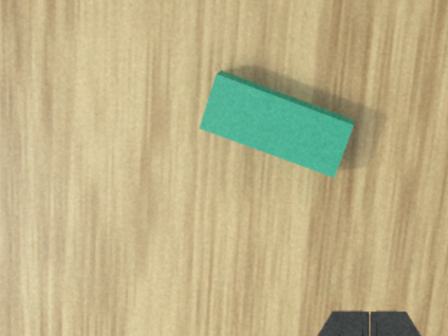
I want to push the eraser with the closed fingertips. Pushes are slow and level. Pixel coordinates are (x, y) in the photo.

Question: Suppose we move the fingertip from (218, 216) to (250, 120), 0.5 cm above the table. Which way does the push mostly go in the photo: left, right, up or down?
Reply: up

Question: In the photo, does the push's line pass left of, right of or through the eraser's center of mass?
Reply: Left of it

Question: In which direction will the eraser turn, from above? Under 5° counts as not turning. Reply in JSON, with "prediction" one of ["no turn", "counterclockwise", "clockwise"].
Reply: {"prediction": "clockwise"}
